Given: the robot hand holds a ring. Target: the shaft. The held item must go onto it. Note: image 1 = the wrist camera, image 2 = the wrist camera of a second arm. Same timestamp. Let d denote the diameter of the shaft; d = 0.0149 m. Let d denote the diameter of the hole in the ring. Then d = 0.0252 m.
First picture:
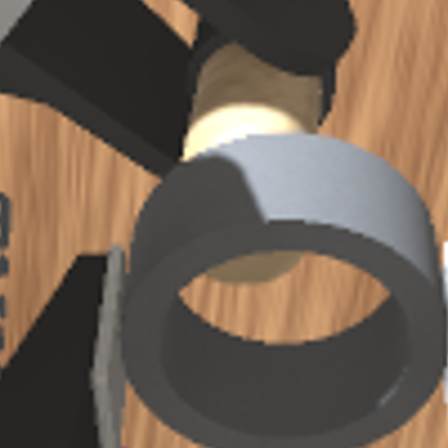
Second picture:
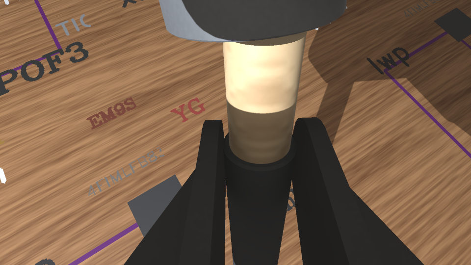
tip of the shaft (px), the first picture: [238, 233]
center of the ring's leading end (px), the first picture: [283, 256]
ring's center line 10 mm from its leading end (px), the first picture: [284, 319]
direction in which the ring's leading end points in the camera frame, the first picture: [0.01, -0.62, 0.78]
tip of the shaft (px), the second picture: [263, 30]
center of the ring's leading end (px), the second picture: [252, 14]
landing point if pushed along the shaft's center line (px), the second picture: [252, 22]
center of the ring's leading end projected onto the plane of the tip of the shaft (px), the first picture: [285, 247]
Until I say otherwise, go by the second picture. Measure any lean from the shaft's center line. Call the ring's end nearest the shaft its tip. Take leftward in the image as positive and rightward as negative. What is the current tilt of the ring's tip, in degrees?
-5°
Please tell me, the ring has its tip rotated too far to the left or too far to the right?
Too far to the right.
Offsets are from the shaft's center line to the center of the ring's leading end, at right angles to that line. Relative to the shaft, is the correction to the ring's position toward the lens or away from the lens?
Toward the lens
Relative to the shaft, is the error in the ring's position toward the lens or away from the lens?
Away from the lens
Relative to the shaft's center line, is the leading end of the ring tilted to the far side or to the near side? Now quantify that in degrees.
near side, 2 degrees
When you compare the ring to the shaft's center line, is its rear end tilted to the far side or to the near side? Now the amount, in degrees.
far side, 2 degrees
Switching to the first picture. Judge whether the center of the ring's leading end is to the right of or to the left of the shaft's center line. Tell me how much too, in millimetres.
right, 5 mm
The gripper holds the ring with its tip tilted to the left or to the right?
The tip is tilted to the left.
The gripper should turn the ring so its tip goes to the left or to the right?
So the tip goes to the right.
